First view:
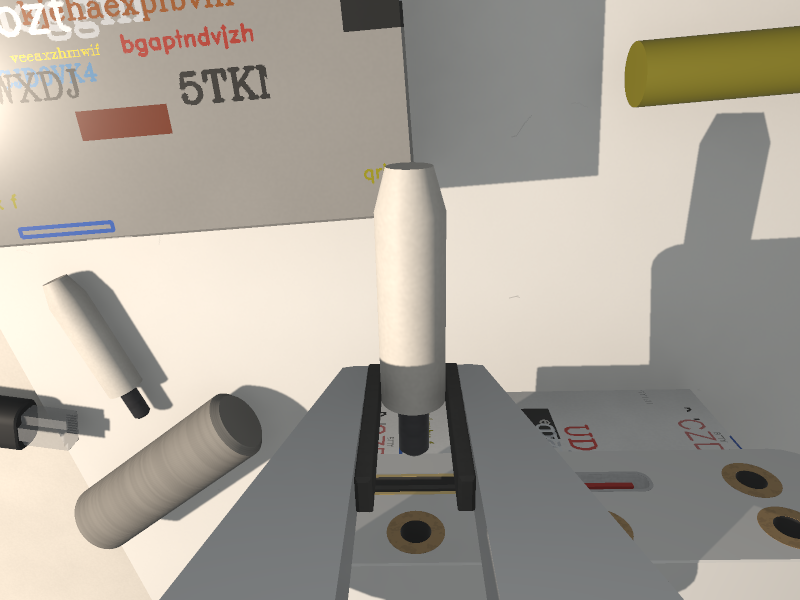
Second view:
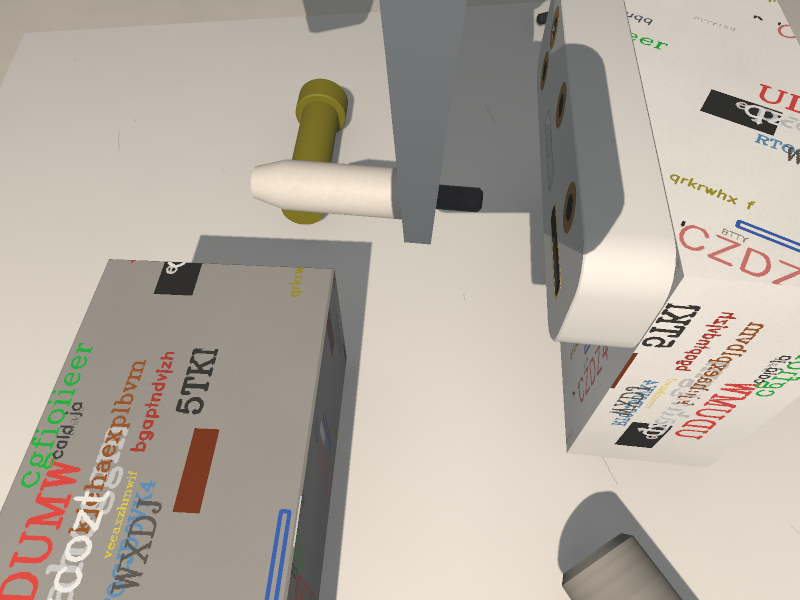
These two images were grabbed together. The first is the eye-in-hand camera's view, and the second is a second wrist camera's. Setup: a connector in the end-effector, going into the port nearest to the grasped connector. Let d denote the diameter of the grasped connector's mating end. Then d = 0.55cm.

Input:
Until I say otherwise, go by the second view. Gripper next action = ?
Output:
It's lined up and straight, so guide it straight in.
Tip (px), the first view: (414, 449)
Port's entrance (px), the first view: (415, 531)
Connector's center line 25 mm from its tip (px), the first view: (412, 325)
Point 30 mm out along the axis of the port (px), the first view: (413, 398)
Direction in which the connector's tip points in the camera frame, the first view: [0.02, 0.93, 0.37]
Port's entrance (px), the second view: (569, 207)
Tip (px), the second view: (482, 200)
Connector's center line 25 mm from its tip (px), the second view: (370, 191)
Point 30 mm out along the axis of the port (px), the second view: (433, 196)
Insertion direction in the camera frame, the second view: [0.99, 0.09, -0.06]
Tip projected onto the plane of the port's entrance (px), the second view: (569, 207)
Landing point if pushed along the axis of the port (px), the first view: (415, 531)
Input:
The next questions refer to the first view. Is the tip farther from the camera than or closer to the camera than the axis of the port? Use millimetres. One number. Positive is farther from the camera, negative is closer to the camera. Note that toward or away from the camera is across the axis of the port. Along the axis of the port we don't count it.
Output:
-0.1
